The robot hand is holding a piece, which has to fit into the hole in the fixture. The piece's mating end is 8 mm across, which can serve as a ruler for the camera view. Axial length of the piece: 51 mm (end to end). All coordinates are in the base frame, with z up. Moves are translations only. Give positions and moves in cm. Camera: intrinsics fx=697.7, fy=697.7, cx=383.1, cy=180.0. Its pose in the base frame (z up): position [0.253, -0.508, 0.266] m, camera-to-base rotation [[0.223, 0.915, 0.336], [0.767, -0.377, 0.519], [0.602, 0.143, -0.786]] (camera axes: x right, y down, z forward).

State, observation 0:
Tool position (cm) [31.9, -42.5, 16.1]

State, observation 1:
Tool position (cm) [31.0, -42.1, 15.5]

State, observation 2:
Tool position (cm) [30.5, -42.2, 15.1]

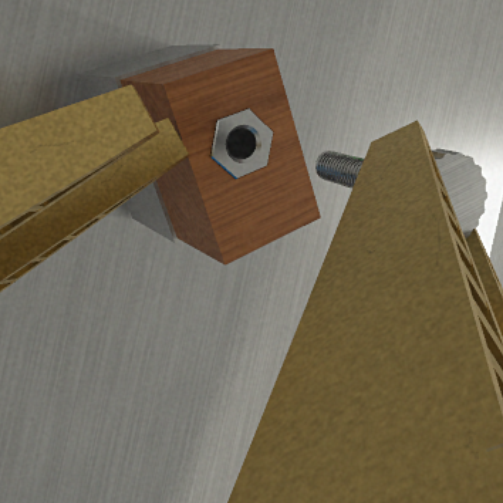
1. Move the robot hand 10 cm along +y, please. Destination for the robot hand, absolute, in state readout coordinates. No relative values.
[30.5, -32.2, 15.1]
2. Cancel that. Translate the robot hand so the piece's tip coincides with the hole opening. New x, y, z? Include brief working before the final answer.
Now at [30.5, -42.2, 15.1]
Move by [-0.5, -0.8, -3.1]
x: 30.5 - 0.5 = 30.0
y: -42.2 - 0.8 = -43.0
z: 15.1 - 3.1 = 12.0
=> [30.0, -43.0, 12.0]
